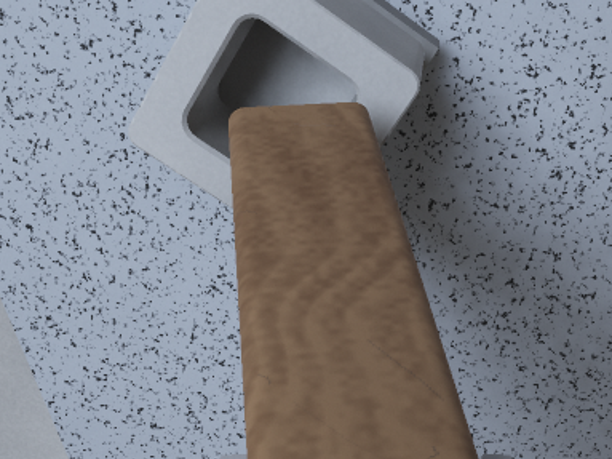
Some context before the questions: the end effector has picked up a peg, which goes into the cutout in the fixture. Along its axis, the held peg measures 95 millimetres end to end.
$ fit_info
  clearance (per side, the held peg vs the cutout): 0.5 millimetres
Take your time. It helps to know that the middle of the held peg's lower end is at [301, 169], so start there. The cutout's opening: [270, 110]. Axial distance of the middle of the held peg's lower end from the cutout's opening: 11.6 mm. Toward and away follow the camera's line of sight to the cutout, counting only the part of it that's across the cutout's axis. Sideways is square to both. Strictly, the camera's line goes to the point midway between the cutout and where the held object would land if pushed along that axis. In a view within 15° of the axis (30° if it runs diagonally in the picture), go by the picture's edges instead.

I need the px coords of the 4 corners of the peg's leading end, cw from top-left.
[226, 108], [369, 101], [368, 225], [238, 233]
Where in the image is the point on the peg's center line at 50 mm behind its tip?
[335, 365]
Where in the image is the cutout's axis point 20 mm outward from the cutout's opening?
[247, 141]
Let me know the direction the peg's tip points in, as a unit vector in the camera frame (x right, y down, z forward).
[-0.13, -0.63, 0.76]
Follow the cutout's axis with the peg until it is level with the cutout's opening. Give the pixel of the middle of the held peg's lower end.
[310, 150]
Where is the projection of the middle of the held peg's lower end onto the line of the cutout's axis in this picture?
[257, 127]
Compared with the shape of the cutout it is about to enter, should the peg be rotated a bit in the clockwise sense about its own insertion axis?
Yes
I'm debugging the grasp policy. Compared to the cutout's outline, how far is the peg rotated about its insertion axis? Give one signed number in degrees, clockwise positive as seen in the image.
-34°
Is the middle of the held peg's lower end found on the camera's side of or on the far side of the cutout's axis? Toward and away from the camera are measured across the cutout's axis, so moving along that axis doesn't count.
far side
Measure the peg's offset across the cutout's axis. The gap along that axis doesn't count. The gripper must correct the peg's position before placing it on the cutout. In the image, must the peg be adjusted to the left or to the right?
To the left
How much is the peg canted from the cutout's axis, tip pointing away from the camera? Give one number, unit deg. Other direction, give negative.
-3
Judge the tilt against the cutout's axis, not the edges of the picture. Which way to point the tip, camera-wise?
Away from the camera.
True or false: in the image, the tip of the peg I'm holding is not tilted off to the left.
False
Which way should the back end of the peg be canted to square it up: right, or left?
It should be canted left.
